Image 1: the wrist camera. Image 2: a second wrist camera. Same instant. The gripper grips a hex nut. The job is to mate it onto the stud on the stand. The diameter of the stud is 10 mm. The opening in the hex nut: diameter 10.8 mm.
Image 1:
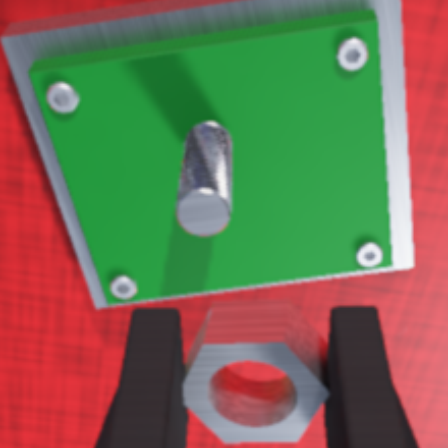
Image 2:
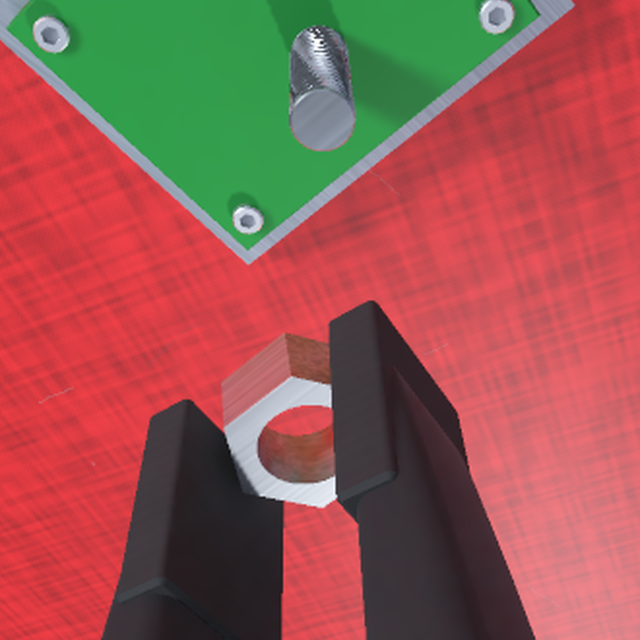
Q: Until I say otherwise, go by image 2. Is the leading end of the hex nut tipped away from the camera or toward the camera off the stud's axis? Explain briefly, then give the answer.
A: If it were straight, the hex nut would be seen about 40° from end-on
It's seen about 37° from end-on
Its tail end leans 40 - 37 = 3° toward the camera, so its leading end points away from the camera
Answer: Away

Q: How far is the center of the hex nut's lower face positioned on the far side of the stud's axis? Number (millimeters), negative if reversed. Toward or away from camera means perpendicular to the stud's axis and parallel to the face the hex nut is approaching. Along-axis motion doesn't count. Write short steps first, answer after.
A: Image 2: leading end at [300, 397], stud at [322, 121]
Image 1: leading end at [259, 349], stud at [203, 214]
Let g be the gap along the axis, d the offset away from image 2's camera, and s the offset to the right in image 2
s ≈ -3.8 mm
In image 2 it looks 30.0 mm out along the axis: 0.4 g + 0.92 d + 0.03 s = 30.0
In image 1 it looks 16.3 mm out along the axis: 0.51 g - 0.78 d - 0.36 s = 16.3
Solving: g = 47.7 mm, d = 12.0 mm
Answer: 12.0

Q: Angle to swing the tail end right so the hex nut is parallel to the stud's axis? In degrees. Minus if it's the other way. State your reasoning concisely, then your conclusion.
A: Leading end at [300, 397]
10 mm back along its center line: [309, 454]
If it were straight, that would be at [300, 459]
The difference has a component of 9.2 px right
At about 9.58 px/mm, that's 9.2 / 9.58 = 1.0 mm
Its tail end leans asin(1.0 / 10) = 6° that way, so its leading end points left
Answer: -6
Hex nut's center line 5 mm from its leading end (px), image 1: [255, 375]
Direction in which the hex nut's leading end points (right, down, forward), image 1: [0.08, -0.62, 0.78]
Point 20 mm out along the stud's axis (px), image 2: [326, 185]
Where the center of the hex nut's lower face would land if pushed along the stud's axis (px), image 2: [299, 198]
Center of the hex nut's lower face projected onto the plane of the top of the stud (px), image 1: [256, 171]

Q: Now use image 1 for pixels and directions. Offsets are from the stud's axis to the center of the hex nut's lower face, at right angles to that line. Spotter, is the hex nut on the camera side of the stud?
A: Yes

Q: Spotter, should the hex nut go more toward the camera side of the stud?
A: No
